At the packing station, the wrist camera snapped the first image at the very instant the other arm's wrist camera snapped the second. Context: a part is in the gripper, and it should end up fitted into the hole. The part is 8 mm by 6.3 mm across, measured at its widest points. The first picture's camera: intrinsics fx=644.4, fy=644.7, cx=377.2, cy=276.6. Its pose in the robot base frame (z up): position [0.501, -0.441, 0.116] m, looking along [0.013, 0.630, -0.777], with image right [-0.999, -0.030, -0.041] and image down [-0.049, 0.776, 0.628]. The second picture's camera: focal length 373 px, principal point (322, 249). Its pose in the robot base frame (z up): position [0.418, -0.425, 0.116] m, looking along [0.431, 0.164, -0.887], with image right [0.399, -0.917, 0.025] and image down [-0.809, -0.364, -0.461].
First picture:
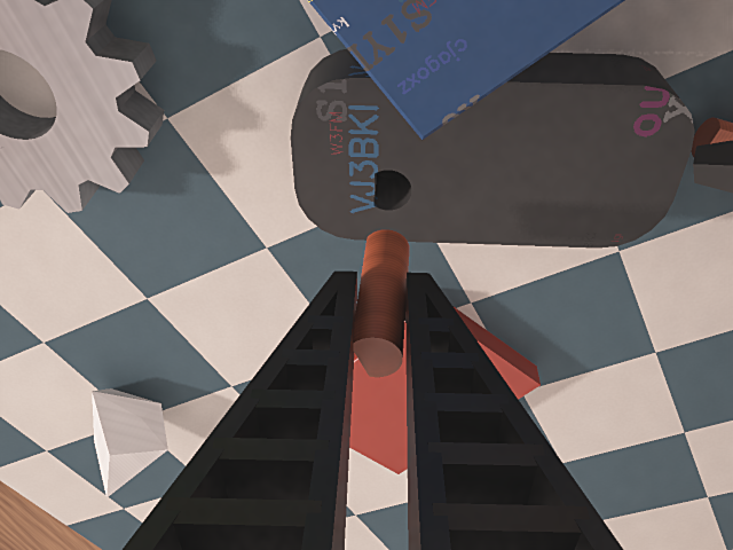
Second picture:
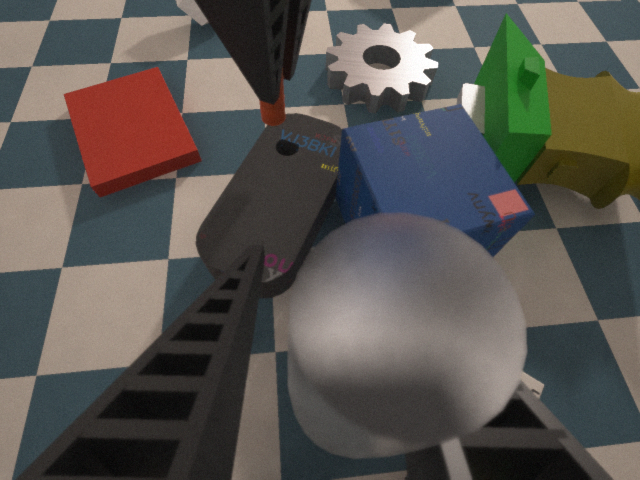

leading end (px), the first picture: (386, 248)
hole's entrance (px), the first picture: (388, 190)
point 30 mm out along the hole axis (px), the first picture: (382, 297)
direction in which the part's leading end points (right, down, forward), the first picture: [0.08, -0.62, 0.78]
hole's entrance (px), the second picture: (287, 146)
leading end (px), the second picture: (273, 117)
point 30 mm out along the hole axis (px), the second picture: (281, 73)
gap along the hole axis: 12 mm
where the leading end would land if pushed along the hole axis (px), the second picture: (276, 143)
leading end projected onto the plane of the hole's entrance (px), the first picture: (388, 210)

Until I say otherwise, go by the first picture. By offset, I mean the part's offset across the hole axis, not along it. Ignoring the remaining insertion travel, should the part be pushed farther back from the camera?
No.

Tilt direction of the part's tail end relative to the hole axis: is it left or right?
left

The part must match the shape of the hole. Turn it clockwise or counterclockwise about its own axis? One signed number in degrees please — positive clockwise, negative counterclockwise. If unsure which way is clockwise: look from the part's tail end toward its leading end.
24

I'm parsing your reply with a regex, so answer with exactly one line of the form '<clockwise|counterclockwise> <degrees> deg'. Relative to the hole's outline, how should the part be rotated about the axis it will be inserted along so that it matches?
clockwise 24 deg
